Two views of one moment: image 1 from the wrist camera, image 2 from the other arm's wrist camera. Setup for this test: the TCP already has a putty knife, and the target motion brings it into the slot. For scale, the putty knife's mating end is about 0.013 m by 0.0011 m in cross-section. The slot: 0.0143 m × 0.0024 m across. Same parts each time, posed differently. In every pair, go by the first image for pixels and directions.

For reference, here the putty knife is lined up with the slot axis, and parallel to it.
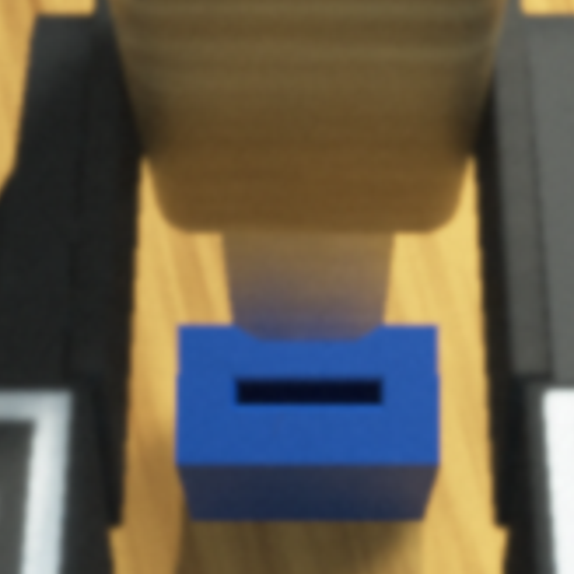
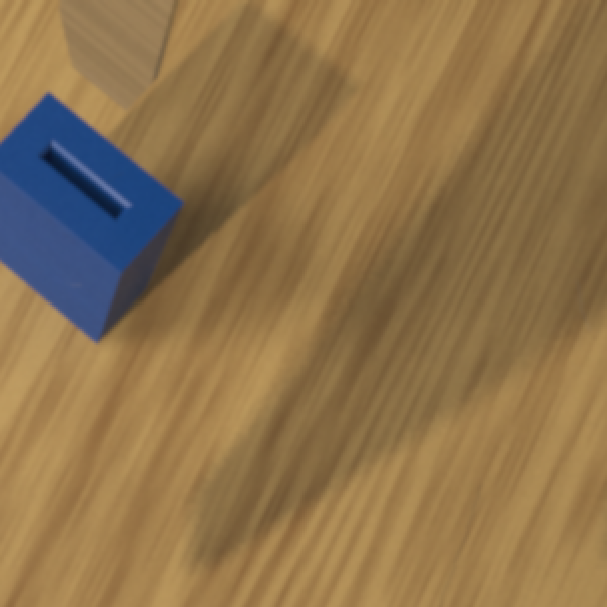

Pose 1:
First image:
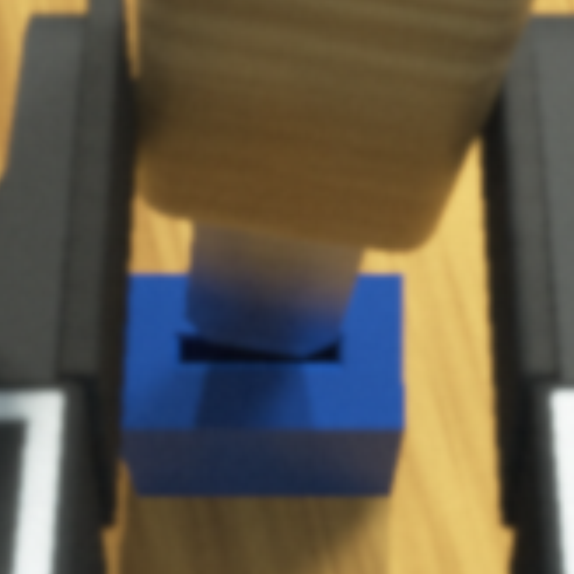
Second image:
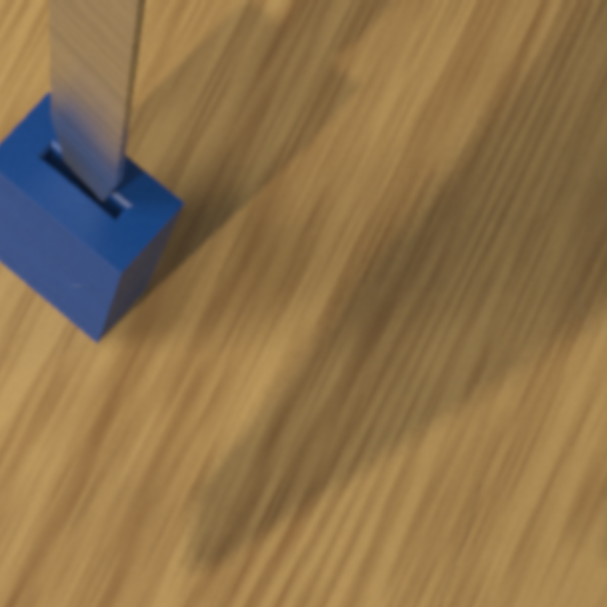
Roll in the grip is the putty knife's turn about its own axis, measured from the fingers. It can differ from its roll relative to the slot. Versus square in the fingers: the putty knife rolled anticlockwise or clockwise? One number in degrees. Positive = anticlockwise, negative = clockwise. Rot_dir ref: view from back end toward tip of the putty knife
-8

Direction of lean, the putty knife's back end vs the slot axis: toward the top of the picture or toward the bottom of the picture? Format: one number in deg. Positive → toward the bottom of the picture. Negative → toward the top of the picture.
0
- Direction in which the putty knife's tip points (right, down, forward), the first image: [-0.07, 0.33, 0.94]
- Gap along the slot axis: 1 mm

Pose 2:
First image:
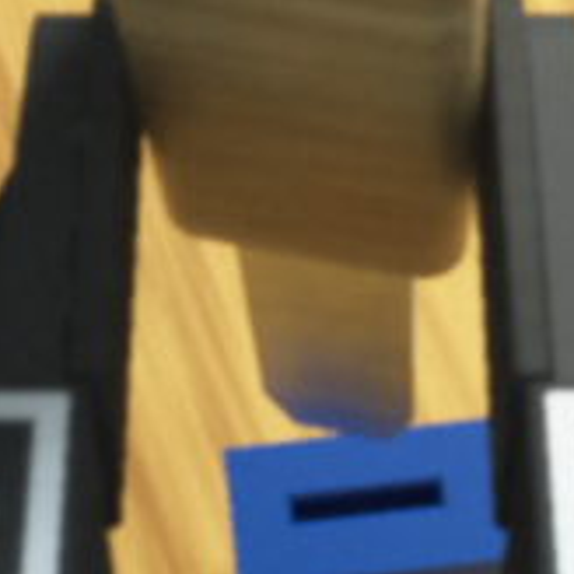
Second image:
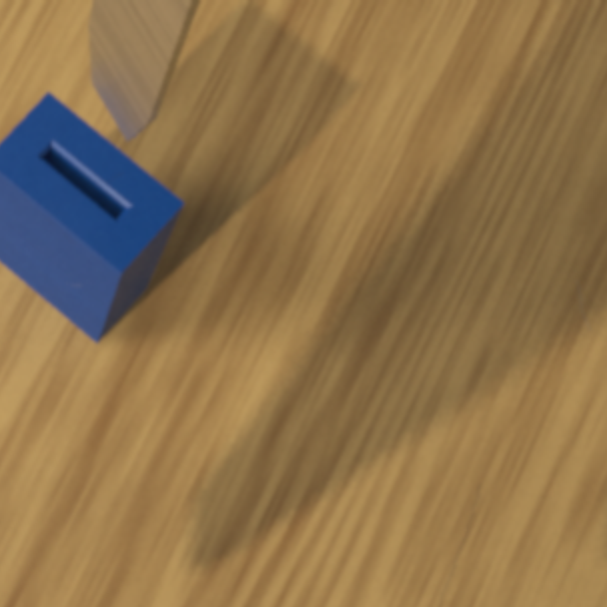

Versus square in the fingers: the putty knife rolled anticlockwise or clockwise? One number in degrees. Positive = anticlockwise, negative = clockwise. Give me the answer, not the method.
-12

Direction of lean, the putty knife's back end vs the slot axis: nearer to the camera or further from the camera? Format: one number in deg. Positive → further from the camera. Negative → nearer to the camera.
-1
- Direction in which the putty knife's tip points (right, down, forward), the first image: [0.05, 0.44, 0.90]
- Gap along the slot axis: 20 mm

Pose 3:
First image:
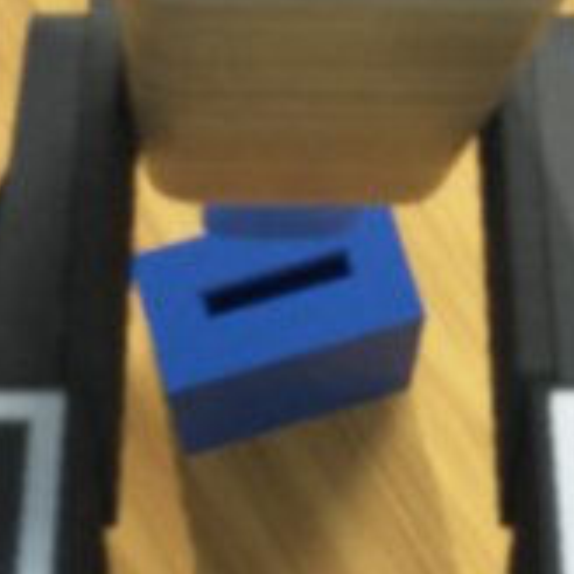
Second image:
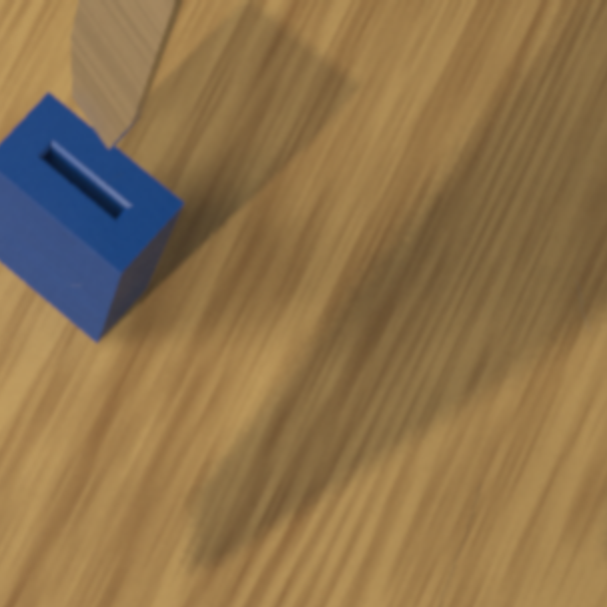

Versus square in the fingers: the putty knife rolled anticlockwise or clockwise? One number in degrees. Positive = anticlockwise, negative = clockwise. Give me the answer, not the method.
0

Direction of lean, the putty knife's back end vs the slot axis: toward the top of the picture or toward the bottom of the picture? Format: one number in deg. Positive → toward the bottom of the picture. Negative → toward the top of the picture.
8
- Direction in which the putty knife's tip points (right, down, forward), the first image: [-0.05, 0.18, 0.98]
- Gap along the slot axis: 16 mm
